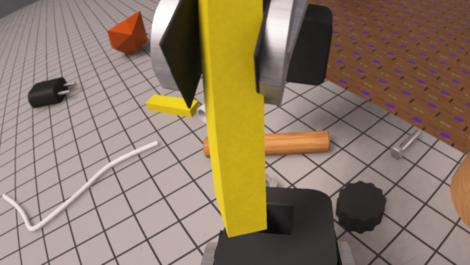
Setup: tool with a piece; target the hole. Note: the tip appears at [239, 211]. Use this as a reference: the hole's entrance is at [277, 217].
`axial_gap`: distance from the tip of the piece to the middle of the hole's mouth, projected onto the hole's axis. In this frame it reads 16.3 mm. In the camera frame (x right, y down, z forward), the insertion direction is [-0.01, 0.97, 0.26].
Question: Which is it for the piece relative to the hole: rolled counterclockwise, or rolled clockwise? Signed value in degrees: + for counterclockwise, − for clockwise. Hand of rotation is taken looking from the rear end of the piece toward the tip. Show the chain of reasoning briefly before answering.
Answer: Across its tip, its midline runs from [221, 214] to [256, 207]
Matched to the hole, that would run from [221, 209] to [257, 212]
So it's rolled about 25° counterclockwise
Answer: 25

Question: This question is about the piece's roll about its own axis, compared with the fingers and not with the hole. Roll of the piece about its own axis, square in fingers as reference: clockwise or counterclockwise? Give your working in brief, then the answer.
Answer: Across its tip, its midline runs from [221, 214] to [256, 207]
Square in the fingers, that would run from [221, 209] to [257, 212]
So it's rolled about 26° counterclockwise
Answer: Counterclockwise

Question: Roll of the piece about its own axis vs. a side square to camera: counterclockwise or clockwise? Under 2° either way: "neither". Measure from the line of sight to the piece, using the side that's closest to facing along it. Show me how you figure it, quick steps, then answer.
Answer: Across its tip, its midline runs from [221, 214] to [256, 207]
Square to the camera, that would run from [220, 212] to [257, 209]
So it's rolled about 10° counterclockwise
Answer: Counterclockwise

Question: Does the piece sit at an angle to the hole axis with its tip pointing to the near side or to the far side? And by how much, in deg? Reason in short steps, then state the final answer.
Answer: If it were straight, the piece would be seen about 56° from end-on
It's seen about 48° from end-on
Its rear end leans 56 - 48 = 8° to the near side, so its tip points to the far side
Answer: Far side, 8°

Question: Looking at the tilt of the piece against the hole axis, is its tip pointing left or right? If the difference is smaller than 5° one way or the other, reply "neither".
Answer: neither

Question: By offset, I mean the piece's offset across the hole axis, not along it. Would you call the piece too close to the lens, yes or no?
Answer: Yes

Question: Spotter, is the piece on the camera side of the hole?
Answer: Yes
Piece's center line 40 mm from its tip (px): [227, 33]
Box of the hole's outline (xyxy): [258, 202, 293, 233]
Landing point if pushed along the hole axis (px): [242, 262]
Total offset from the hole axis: 22.8 mm
